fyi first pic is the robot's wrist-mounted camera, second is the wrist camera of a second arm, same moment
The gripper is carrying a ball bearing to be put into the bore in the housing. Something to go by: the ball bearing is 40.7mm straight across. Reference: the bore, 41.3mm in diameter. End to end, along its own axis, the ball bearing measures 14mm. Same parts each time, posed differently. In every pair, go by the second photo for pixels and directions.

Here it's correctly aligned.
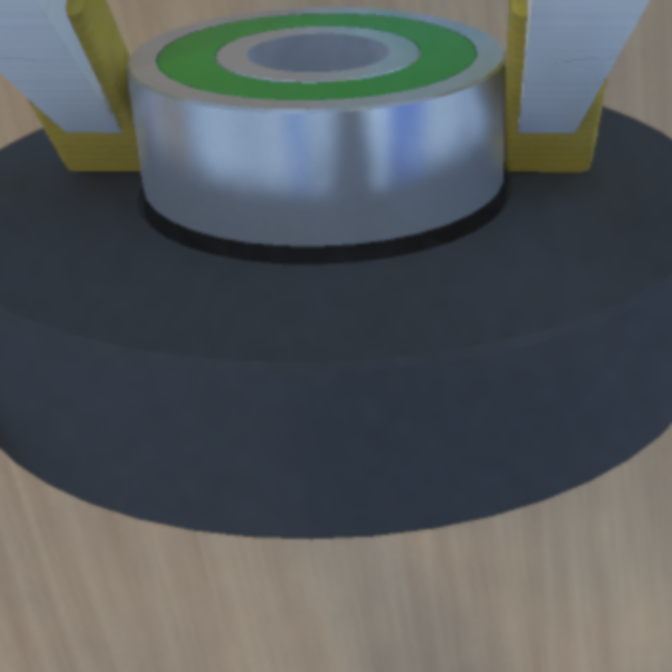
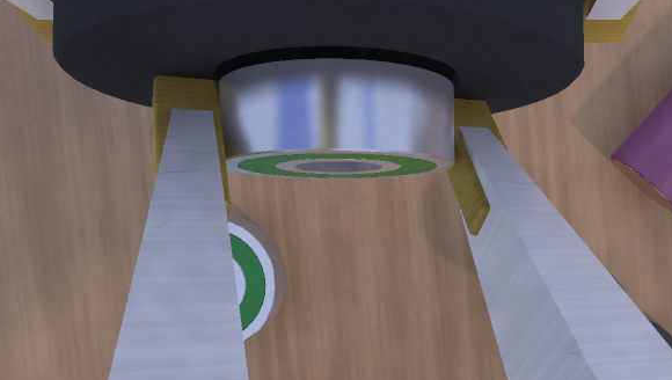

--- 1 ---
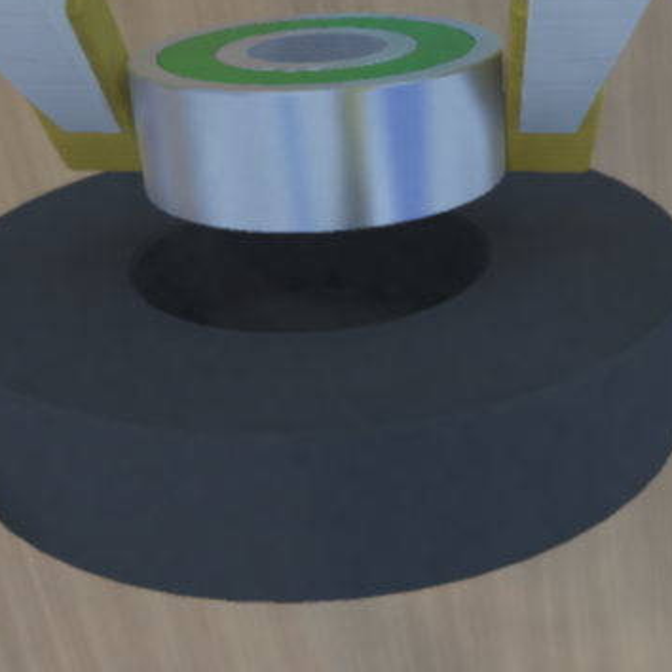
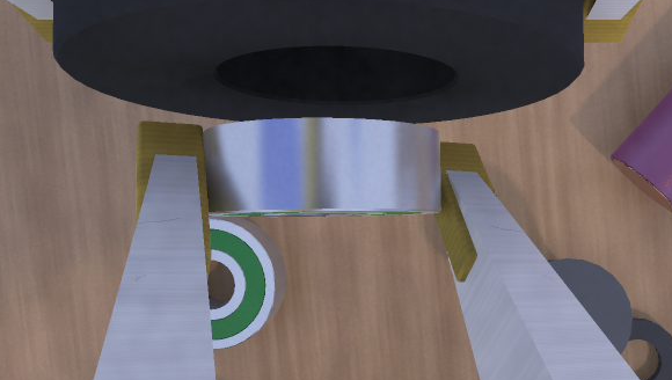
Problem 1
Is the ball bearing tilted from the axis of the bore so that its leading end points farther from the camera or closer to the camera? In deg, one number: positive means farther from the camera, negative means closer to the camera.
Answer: -2.0
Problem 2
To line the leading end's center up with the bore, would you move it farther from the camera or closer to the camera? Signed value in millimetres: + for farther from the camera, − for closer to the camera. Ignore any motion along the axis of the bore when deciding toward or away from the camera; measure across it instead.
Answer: 0
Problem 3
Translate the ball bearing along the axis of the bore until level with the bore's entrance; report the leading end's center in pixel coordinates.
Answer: (323, 79)

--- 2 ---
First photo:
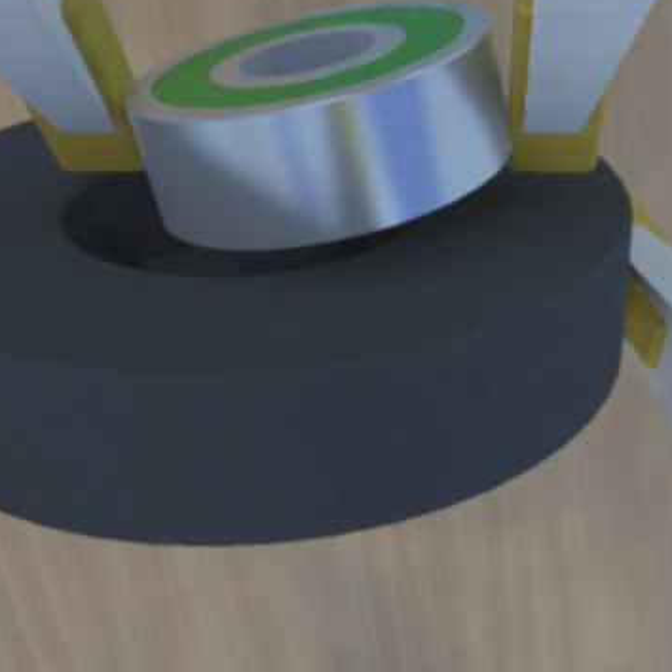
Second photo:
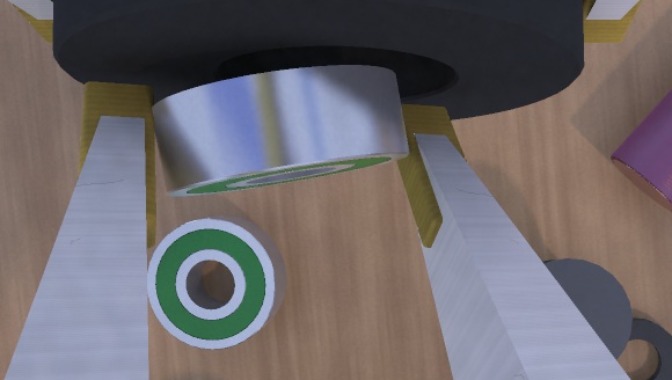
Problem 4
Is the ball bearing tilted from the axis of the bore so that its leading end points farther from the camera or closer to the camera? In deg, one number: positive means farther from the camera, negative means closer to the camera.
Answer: -2.9
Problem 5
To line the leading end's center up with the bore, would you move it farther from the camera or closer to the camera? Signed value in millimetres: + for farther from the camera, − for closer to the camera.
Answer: 4
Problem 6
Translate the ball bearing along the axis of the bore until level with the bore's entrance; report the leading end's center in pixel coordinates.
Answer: (277, 72)

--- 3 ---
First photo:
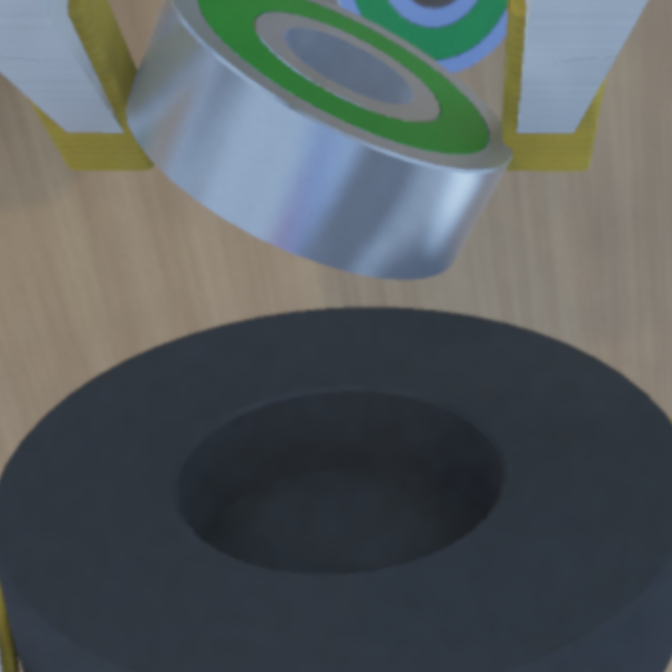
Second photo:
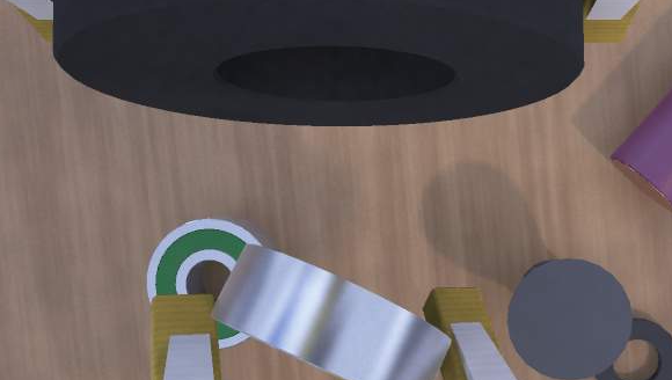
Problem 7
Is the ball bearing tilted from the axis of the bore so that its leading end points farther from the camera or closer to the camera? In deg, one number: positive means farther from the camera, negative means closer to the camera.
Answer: 8.6
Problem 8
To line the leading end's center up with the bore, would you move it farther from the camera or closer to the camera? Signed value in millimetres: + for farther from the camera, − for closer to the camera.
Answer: -5
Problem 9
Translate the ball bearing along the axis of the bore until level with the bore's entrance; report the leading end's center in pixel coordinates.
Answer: (347, 86)

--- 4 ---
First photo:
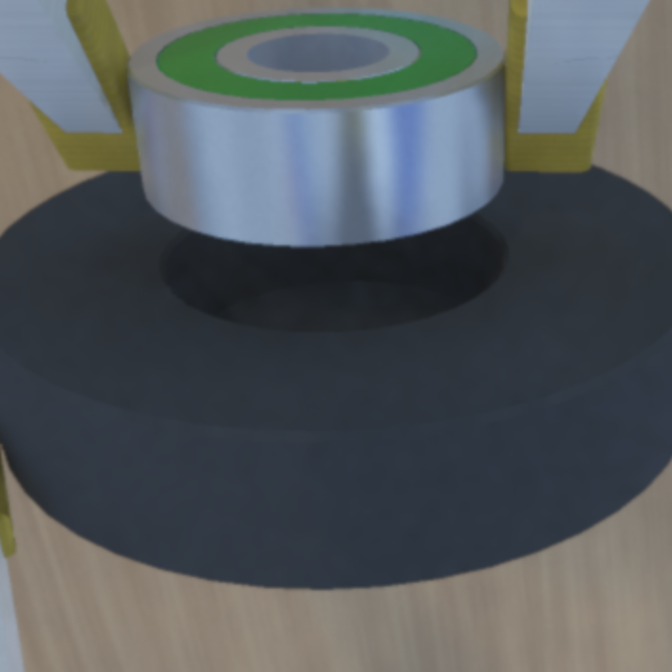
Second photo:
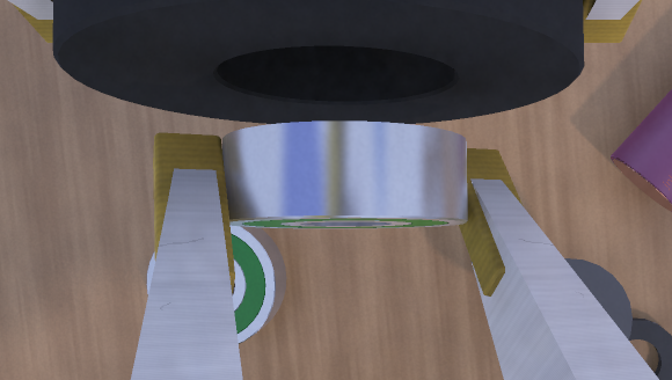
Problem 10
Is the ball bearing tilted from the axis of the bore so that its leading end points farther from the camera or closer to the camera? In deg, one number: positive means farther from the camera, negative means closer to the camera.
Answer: 0.0
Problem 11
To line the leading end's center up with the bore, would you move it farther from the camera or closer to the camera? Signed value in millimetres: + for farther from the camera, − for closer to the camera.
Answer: 5
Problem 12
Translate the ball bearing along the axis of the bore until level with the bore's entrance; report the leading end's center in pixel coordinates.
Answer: (346, 73)

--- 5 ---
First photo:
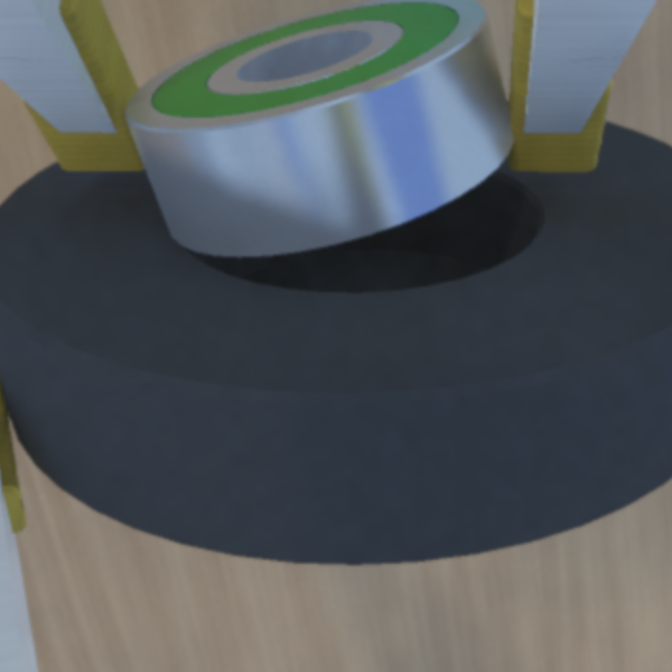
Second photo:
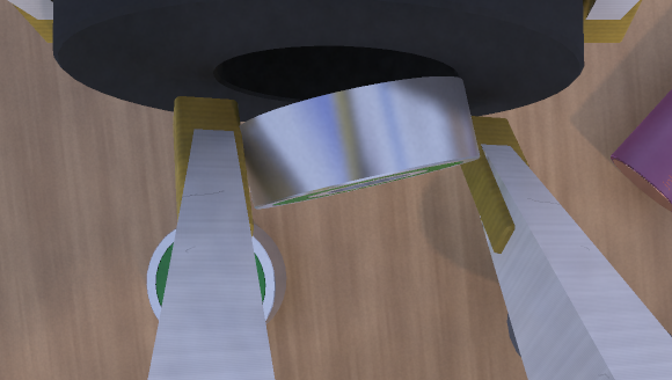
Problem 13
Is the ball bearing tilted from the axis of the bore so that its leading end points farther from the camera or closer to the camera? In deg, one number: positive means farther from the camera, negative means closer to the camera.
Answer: -3.4
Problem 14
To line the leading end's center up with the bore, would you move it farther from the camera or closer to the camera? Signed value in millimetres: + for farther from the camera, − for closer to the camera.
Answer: -1
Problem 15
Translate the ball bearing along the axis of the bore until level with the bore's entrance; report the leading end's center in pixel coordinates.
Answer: (351, 81)
